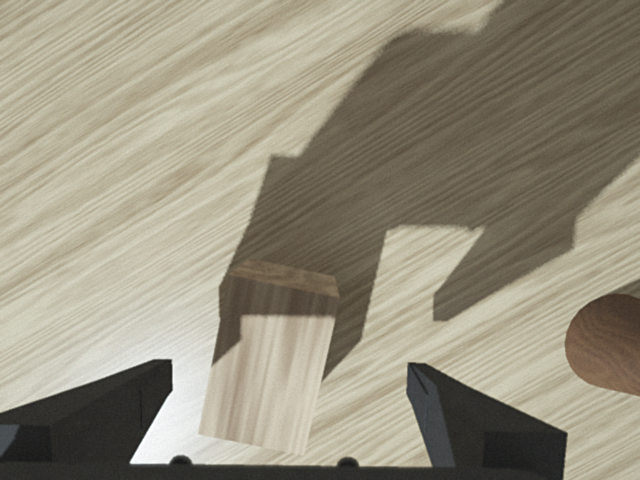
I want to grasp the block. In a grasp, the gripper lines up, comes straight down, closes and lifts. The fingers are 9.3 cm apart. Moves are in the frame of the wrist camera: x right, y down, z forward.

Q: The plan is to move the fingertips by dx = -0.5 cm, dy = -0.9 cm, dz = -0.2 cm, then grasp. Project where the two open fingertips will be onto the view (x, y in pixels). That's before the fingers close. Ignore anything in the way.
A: (157, 352) and (394, 356)

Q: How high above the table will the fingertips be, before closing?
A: 2.7 cm

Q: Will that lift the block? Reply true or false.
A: true

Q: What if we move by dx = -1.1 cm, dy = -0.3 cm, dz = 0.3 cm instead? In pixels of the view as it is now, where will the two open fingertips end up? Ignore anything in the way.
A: (149, 363) and (377, 366)

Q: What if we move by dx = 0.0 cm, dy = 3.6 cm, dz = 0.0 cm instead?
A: (173, 465) and (406, 468)

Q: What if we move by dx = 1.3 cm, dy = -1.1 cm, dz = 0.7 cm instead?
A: (212, 340) and (434, 344)

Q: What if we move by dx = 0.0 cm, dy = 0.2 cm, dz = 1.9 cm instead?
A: (191, 361) and (395, 364)
